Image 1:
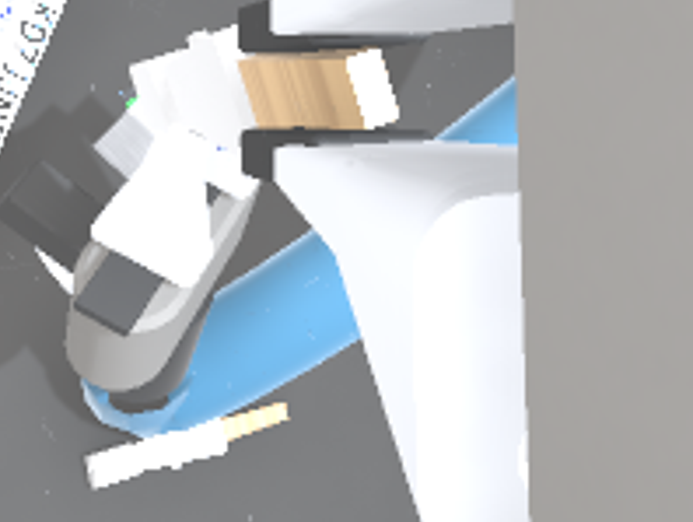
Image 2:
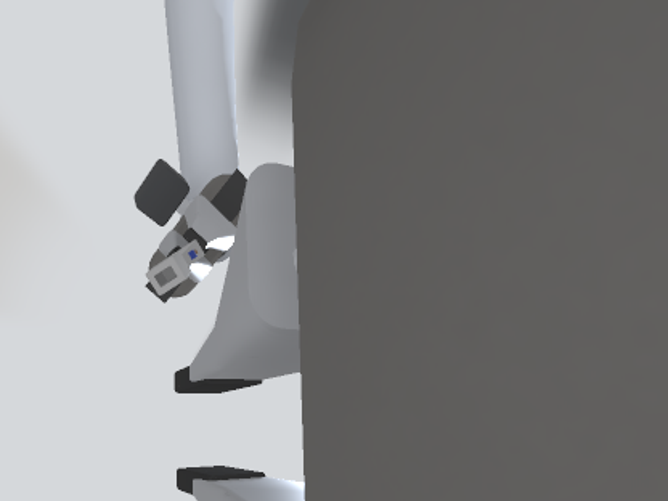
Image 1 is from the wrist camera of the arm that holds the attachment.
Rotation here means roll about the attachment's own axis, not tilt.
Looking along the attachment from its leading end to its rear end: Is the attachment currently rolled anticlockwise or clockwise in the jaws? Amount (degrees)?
clockwise, 17.2°
